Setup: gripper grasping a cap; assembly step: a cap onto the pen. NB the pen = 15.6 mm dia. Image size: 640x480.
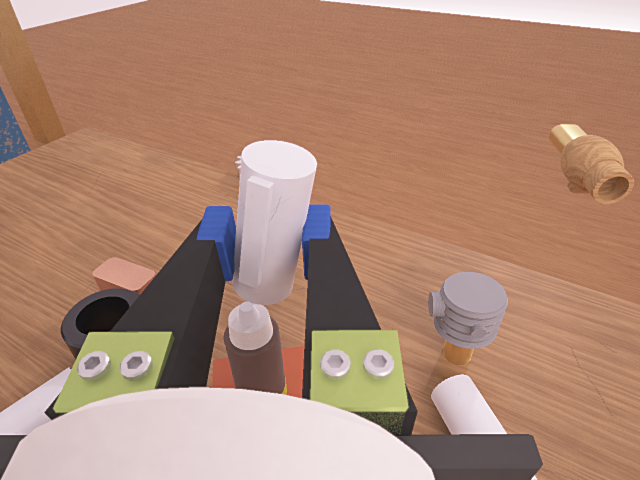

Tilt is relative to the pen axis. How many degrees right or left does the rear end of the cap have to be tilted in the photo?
11° left.
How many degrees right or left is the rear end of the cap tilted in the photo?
11° right.
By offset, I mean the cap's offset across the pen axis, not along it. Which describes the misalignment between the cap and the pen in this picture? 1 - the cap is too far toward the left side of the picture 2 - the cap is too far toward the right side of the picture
2
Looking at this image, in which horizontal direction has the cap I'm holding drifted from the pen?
To the right.
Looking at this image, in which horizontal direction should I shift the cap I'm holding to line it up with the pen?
To the left.
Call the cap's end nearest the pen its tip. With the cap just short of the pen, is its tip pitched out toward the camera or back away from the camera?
Back away from the camera
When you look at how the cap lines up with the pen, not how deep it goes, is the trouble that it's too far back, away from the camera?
No
